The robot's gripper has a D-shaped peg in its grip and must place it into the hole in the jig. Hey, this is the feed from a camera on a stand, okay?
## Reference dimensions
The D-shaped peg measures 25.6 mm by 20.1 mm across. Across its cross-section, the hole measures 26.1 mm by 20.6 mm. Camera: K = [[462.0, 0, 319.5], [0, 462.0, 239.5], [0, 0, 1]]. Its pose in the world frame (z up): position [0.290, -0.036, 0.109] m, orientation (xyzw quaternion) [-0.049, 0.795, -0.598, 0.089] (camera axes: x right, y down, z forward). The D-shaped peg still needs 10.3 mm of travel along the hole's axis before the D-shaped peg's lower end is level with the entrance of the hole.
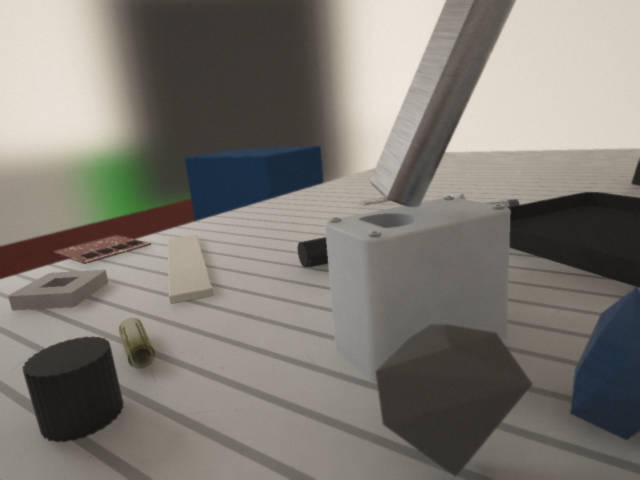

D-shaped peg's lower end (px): [391, 195]
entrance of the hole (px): [385, 220]
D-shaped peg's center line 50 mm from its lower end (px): [442, 80]
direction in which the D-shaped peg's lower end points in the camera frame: [-0.35, 0.88, 0.33]
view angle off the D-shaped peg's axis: 79 deg
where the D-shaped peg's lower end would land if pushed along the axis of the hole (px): [392, 218]
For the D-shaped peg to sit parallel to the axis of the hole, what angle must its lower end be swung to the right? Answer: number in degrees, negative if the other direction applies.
26
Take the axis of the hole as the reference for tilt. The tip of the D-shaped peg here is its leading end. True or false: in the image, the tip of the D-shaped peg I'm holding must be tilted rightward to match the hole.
True
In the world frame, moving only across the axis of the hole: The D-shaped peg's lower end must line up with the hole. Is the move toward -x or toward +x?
+x
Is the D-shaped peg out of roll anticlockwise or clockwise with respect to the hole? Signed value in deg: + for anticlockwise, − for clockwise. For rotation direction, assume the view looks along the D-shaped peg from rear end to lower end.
-11
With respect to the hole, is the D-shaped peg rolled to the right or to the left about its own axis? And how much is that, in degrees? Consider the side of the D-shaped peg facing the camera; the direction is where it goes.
left, 11 deg
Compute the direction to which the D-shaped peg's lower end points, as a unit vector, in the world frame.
[0.44, 0.00, -0.90]
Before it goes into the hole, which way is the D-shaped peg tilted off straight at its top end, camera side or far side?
Camera side
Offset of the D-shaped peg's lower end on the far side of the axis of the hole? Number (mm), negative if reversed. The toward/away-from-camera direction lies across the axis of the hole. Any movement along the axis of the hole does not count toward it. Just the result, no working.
2.7
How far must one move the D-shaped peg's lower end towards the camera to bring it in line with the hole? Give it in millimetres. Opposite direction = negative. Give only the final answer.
2.7
